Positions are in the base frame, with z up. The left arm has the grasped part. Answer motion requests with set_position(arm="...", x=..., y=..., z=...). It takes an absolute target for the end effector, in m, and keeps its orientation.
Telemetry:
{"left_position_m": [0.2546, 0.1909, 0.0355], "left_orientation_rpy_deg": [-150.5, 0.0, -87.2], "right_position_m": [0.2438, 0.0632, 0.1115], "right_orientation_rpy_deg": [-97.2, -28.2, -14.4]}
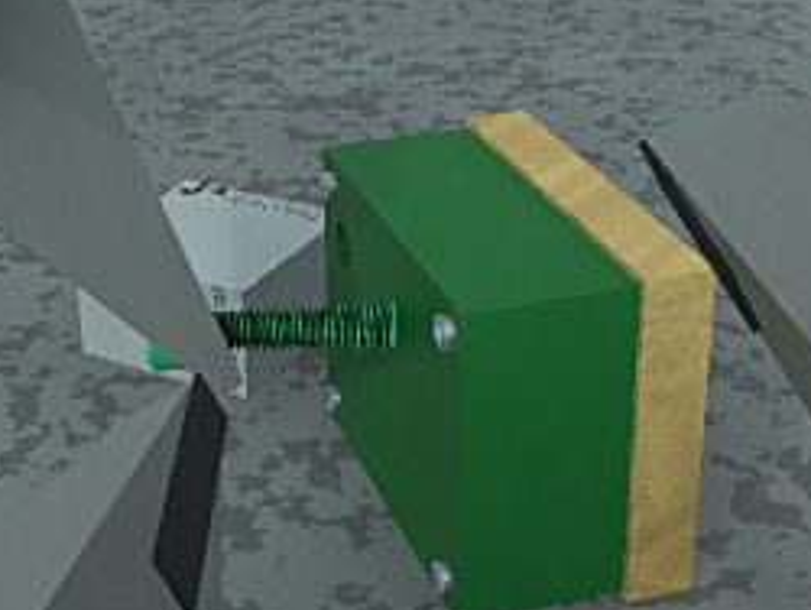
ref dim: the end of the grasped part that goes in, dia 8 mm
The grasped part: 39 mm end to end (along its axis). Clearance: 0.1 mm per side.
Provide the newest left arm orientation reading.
[-150.5, 0.0, -87.2]

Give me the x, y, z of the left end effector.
[0.2546, 0.1909, 0.0355]
